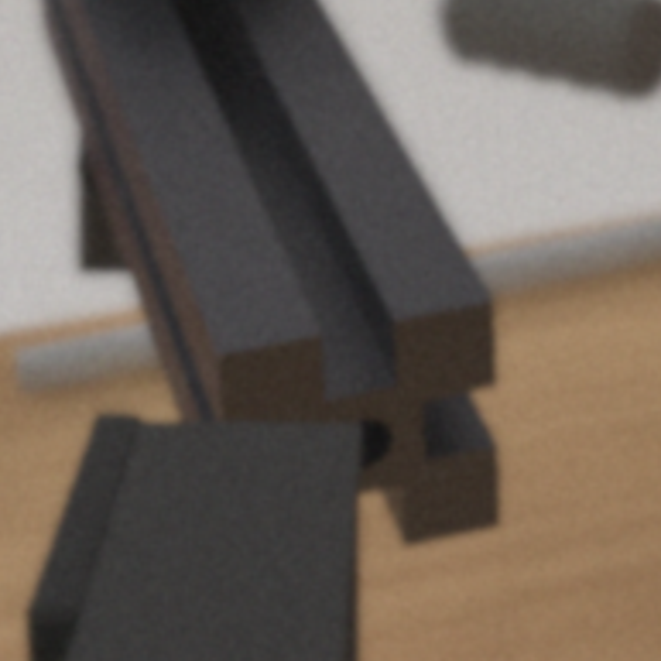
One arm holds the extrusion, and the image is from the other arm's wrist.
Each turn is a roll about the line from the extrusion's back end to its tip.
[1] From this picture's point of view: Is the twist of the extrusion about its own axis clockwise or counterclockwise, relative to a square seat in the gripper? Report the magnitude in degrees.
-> Counterclockwise, 4.8°
